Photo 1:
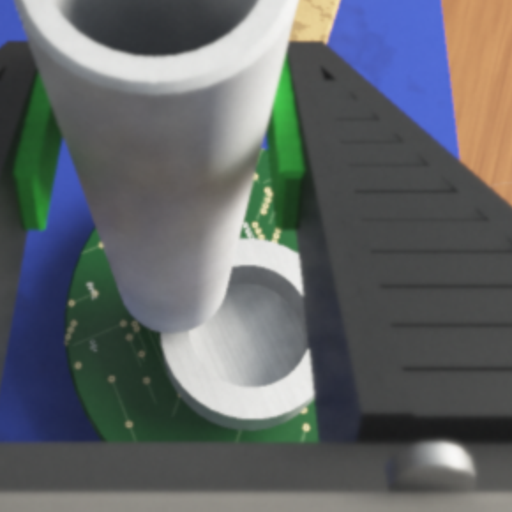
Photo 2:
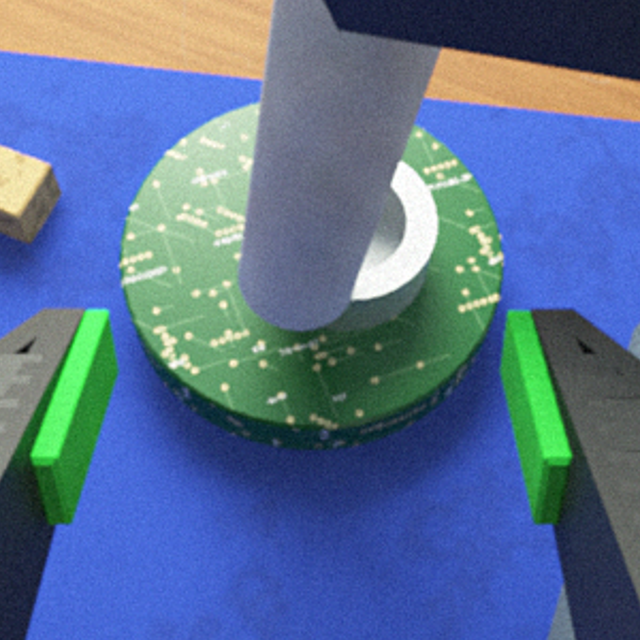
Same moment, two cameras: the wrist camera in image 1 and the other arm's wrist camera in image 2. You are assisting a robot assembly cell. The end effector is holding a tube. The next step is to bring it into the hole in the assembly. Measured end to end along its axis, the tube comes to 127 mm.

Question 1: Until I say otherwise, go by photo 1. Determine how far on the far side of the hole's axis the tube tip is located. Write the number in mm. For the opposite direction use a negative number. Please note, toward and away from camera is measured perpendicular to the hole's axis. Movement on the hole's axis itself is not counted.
+8.0
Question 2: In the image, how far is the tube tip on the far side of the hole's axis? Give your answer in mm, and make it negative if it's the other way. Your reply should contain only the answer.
+8.0
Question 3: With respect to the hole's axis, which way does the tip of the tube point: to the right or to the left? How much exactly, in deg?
left, 1 degree
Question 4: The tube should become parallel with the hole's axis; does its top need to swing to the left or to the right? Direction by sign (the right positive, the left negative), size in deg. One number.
-1
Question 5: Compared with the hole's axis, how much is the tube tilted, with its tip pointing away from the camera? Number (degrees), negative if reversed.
+7
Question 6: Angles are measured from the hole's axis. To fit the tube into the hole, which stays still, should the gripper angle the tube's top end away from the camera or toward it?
Angle the top end 7 degrees away from the camera.
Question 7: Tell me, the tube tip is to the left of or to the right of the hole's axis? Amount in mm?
left, 17.2 mm
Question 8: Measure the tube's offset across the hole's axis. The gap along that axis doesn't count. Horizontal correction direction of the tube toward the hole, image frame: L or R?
R
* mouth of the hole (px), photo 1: (249, 323)
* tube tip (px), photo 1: (172, 277)
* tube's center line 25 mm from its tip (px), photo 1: (171, 250)
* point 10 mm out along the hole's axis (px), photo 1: (252, 310)
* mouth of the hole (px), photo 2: (345, 218)
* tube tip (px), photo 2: (296, 277)
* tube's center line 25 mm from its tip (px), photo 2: (313, 209)
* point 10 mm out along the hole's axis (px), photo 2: (348, 191)
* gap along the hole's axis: 3.0 mm
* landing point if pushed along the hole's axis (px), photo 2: (296, 284)
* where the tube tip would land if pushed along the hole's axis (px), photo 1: (173, 281)
